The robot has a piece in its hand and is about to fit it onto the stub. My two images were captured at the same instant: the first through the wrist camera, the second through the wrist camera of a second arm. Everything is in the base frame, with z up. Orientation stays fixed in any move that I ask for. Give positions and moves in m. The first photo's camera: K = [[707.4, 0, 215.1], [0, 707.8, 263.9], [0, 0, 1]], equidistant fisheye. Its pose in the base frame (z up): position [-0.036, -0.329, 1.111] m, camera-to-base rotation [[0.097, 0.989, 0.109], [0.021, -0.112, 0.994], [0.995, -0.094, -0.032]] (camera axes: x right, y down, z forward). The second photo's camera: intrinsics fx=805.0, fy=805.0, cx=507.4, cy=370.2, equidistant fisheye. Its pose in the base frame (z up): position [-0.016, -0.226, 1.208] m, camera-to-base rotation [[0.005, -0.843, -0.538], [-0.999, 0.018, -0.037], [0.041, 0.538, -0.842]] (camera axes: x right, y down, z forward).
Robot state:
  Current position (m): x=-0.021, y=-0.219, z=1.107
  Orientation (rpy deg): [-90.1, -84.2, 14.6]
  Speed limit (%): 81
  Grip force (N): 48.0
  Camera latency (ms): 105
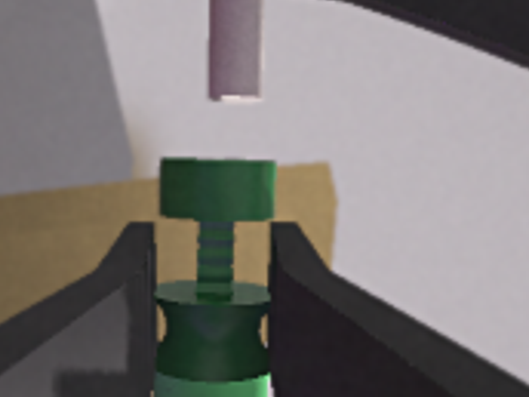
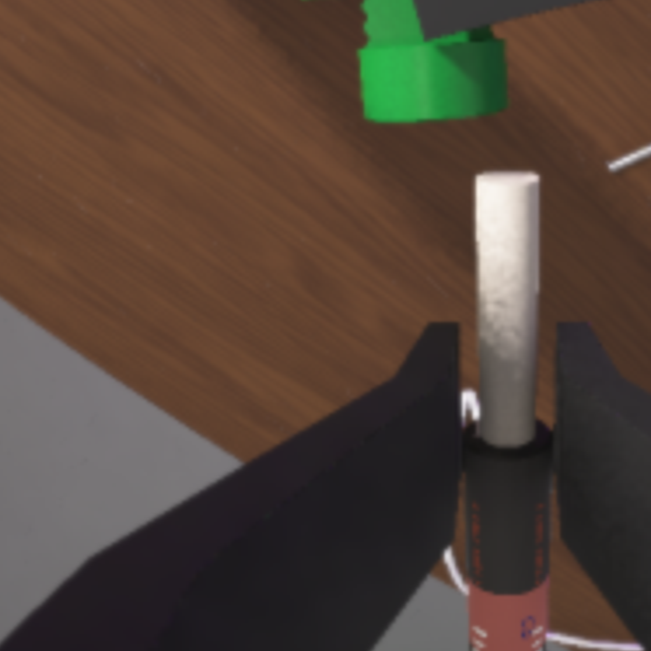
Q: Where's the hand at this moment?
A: x=-0.021, y=-0.219, z=1.107
